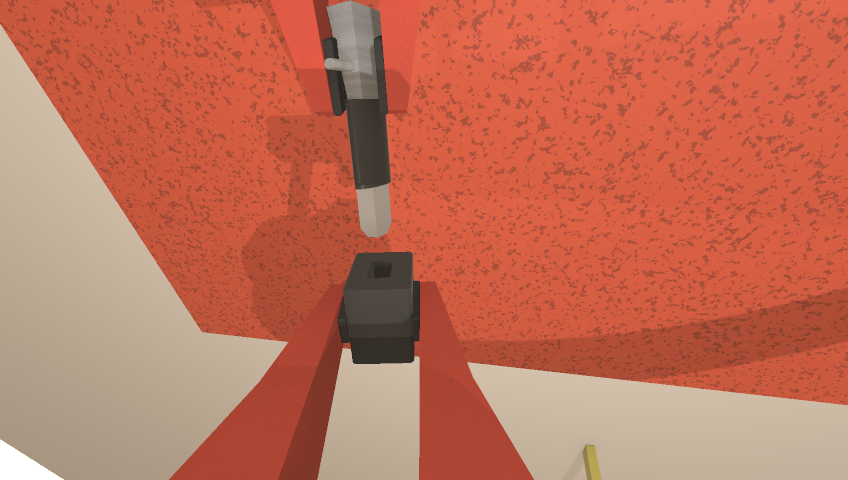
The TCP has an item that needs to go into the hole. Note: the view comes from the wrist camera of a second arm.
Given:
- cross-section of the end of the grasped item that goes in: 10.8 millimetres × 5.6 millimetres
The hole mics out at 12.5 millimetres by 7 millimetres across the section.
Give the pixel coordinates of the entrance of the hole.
(380, 269)
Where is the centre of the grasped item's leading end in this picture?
(378, 234)
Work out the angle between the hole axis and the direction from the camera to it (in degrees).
61 degrees
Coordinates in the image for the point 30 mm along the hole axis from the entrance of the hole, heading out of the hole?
(373, 182)
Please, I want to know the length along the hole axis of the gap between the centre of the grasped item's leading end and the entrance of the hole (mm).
10.8 mm
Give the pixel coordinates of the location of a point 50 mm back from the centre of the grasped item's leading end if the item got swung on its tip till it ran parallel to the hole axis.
(365, 70)
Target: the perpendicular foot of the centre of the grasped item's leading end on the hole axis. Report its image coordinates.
(378, 240)
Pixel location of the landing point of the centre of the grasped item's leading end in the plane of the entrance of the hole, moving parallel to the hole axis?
(380, 262)
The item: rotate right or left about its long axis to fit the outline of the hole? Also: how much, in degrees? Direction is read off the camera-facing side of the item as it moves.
Right, 30 degrees
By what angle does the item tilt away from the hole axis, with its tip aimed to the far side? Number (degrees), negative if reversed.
-5
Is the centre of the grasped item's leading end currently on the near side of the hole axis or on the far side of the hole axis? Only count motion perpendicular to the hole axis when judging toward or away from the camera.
Far side
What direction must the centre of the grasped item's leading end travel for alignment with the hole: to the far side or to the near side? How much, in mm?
Near side, 4.8 mm
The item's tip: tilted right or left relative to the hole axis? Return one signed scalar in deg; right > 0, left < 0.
1
